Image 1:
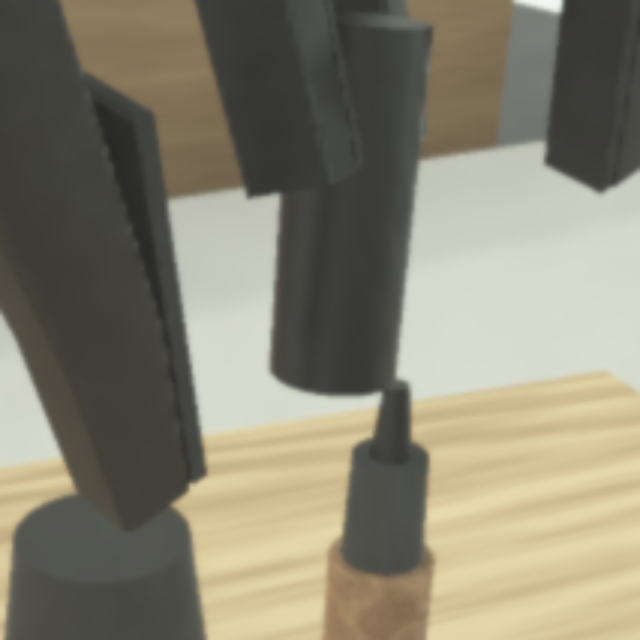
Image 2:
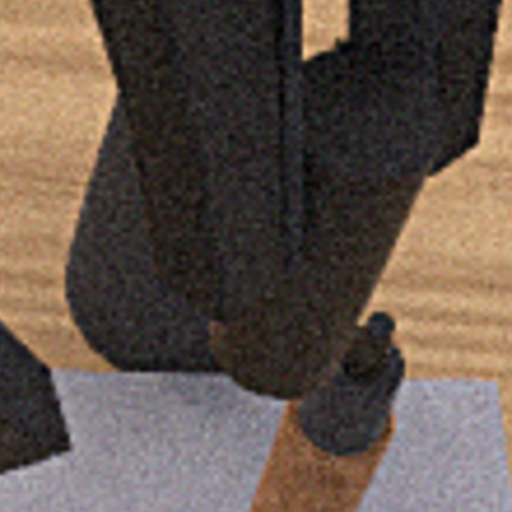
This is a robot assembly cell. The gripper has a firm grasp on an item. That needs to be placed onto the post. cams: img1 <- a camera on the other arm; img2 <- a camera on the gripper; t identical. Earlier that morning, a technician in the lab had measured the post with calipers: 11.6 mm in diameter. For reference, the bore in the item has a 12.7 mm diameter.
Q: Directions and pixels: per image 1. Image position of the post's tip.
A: (397, 384)
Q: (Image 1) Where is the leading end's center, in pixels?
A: (332, 374)
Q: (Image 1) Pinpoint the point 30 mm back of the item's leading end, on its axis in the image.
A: (354, 113)
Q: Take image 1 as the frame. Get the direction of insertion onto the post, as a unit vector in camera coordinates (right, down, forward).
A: [-0.07, 0.87, 0.49]
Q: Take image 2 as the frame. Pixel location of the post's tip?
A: (380, 324)
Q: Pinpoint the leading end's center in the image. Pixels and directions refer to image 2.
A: (275, 342)
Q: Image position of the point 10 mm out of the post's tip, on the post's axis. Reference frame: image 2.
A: (399, 281)
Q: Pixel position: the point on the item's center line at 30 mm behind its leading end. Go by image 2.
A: (339, 178)
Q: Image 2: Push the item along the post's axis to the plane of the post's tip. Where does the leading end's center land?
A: (267, 368)
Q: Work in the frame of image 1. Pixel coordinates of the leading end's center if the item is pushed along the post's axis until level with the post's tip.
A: (329, 424)
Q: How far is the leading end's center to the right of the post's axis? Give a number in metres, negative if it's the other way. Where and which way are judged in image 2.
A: -0.011
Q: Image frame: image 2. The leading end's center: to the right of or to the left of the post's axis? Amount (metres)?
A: Left, 0.011 m
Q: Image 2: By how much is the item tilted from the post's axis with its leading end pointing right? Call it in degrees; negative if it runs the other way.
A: -2
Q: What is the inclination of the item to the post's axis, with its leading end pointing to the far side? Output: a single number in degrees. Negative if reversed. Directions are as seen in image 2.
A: -4
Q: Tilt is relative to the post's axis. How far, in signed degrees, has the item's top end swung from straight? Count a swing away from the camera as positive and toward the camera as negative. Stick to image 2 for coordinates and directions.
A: +4°
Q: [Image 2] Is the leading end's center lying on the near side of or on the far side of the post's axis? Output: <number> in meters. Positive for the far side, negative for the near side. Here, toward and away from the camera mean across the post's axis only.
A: -0.011
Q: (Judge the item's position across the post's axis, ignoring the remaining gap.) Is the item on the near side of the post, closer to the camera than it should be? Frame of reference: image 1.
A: Yes
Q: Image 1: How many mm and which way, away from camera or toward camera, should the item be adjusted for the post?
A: 13 mm away from the camera.
